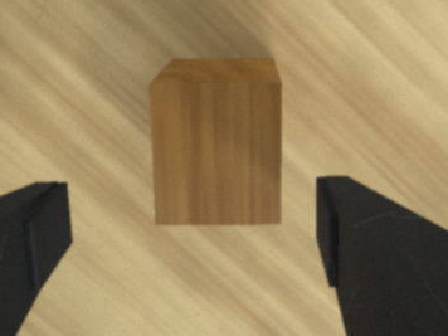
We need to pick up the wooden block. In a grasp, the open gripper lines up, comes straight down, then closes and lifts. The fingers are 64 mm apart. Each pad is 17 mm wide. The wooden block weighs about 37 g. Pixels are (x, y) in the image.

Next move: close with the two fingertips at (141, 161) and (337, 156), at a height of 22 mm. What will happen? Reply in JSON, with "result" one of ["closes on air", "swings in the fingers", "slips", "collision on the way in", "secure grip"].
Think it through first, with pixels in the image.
Way in: clear.
The fingers overlap it by 19 mm from their tips.
Width at the pads: 36 mm
Once gripped, the pads press on it head-on.
Weight: about 37 g
Center of mass: (221, 132), 9 mm horizontally from the middle of where it's gripped
The pads can hold that.
Answer: {"result": "secure grip"}
